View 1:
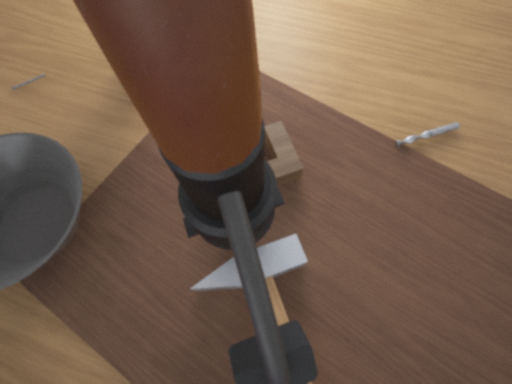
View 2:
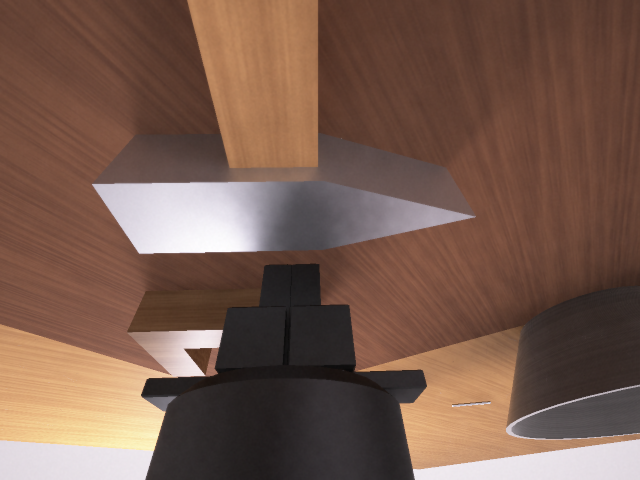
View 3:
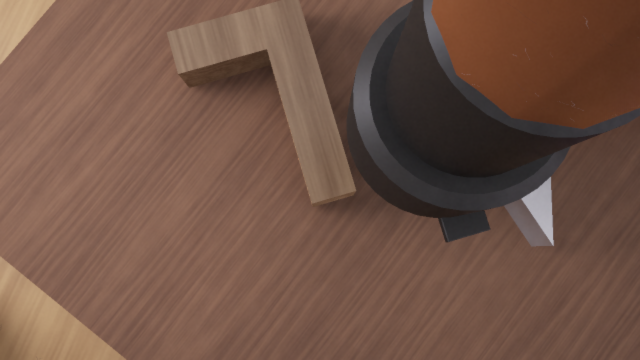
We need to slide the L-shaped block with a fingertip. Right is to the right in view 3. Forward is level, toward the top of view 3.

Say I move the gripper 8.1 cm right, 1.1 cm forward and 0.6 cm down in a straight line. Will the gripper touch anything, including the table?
Yes.
